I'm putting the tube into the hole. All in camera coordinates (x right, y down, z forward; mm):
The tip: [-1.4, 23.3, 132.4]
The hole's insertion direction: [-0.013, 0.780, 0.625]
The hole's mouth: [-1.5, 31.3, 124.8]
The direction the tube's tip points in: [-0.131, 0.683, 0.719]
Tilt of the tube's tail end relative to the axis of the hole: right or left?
Right

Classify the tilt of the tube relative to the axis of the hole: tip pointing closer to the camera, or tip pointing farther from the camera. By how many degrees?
Farther, 8°

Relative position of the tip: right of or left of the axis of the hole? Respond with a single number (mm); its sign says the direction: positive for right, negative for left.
0.1

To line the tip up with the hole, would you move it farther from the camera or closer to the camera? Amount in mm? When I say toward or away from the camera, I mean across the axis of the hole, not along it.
Closer, 10.9 mm
